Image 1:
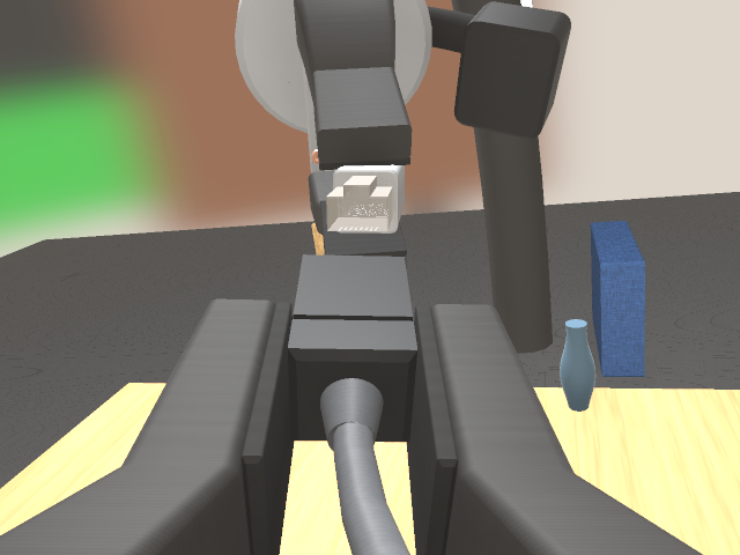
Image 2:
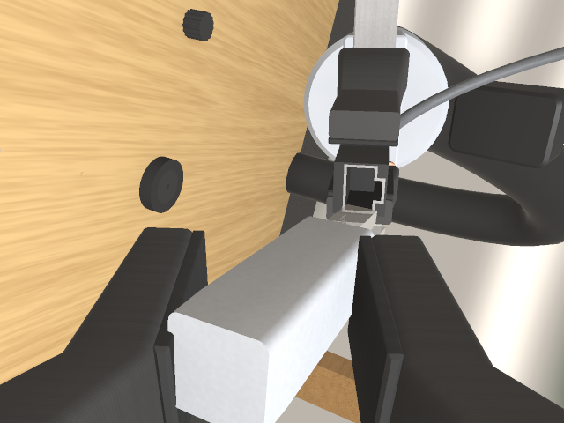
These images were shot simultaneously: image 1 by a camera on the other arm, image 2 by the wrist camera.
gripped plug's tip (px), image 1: (356, 214)
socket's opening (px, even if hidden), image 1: (352, 297)
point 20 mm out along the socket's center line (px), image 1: (353, 239)
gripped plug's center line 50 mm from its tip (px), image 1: (378, 181)
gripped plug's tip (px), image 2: (359, 232)
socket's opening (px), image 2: (359, 189)
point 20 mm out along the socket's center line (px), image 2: (354, 220)
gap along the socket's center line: 27.4 mm
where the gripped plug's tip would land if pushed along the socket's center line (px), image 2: (365, 188)
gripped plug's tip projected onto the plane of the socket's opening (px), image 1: (356, 288)
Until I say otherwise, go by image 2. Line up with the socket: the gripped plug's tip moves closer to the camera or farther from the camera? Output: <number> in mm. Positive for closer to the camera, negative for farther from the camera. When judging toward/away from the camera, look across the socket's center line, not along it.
-0.7
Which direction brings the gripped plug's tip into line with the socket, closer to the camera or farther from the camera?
farther
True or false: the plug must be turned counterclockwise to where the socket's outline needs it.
True
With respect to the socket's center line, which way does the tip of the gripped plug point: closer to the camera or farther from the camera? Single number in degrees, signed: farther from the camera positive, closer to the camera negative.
5.8
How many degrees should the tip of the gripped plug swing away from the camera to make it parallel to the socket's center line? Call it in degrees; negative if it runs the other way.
-5.8
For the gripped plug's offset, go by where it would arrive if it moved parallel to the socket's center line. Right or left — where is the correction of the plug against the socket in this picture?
Left
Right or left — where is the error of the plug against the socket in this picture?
Right
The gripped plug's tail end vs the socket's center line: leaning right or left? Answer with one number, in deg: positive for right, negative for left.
-14.1
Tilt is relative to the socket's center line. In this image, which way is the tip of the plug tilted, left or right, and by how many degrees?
Right, 14.1 degrees
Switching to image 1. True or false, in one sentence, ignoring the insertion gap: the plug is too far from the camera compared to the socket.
False, it is not too far from the camera.
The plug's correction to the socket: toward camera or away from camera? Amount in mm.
Away from camera, 1.6 mm.
